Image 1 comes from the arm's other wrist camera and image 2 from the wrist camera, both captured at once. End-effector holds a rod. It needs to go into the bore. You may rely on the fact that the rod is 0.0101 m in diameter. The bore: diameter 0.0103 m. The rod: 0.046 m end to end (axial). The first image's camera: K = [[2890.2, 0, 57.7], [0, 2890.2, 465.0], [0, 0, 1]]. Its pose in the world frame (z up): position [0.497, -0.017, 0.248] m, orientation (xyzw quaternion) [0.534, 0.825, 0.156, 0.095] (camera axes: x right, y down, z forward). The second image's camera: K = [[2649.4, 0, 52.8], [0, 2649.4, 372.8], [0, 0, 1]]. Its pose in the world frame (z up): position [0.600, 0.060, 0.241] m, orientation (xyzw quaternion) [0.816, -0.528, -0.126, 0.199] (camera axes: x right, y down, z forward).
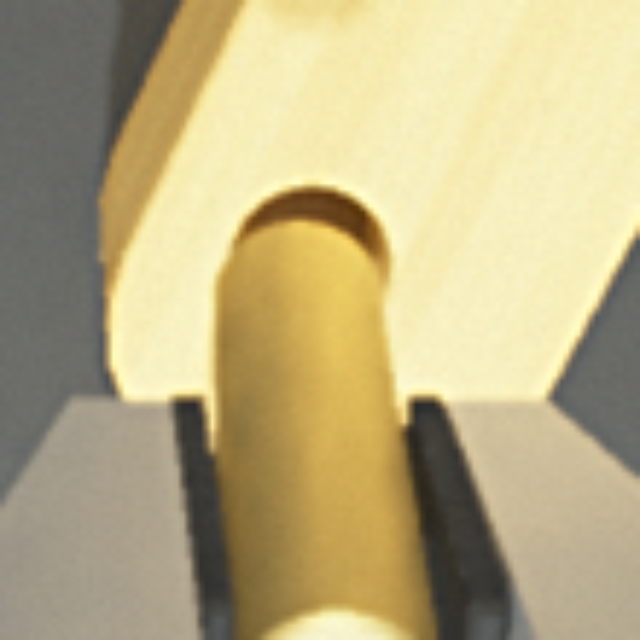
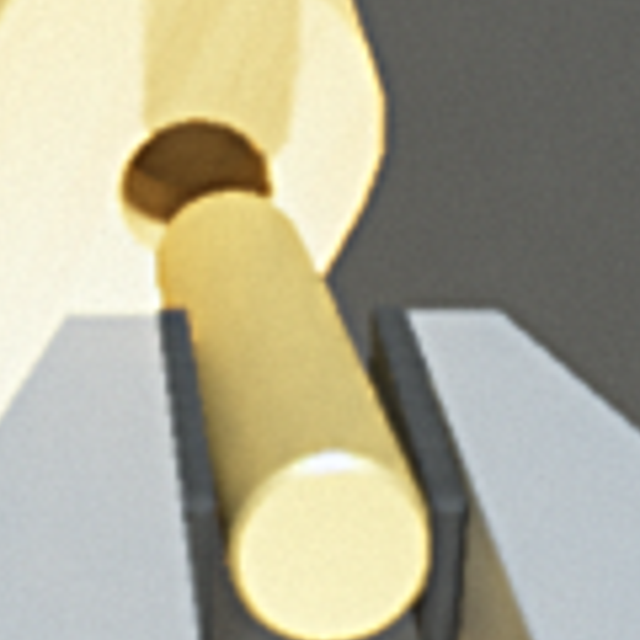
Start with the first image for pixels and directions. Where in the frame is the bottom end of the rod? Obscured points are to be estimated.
(295, 297)
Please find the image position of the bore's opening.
(310, 265)
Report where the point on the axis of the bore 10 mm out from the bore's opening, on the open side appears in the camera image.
(325, 314)
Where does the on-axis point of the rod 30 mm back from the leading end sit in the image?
(319, 544)
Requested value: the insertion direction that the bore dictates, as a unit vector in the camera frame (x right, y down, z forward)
[-0.01, -0.36, 0.93]
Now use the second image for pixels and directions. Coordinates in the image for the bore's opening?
(195, 193)
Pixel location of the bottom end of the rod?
(230, 264)
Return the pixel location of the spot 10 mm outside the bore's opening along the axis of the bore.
(204, 254)
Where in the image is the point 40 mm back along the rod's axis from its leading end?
(316, 508)
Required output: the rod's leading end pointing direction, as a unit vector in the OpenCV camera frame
[-0.05, -0.35, 0.94]
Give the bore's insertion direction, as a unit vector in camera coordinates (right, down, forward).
[0.00, -0.46, 0.89]
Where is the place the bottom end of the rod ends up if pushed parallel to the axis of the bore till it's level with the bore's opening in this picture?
(221, 205)
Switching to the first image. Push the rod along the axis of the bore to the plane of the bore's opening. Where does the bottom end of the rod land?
(282, 250)
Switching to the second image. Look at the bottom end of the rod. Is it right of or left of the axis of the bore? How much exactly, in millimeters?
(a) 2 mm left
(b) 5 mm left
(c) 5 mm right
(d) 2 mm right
d
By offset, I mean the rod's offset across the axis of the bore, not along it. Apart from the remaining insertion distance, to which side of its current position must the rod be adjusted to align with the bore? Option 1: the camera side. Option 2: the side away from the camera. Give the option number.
1
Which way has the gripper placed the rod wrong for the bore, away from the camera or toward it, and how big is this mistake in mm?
Away from the camera, 1 mm.
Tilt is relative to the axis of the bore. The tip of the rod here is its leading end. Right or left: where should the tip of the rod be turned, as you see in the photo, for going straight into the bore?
right
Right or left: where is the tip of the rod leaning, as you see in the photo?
left
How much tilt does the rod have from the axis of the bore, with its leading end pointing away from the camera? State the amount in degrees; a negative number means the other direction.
6
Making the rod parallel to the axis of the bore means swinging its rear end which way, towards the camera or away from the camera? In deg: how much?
away, 6°
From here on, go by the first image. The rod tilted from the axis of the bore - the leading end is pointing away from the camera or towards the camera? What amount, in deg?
towards, 6°
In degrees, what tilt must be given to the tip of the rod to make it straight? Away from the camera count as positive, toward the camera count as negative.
+6°
